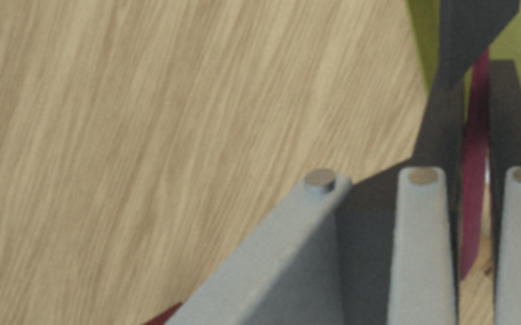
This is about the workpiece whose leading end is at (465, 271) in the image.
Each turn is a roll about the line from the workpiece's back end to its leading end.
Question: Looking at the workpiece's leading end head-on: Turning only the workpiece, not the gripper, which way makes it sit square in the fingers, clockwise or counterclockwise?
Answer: Clockwise

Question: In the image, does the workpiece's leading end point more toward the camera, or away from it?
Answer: Away
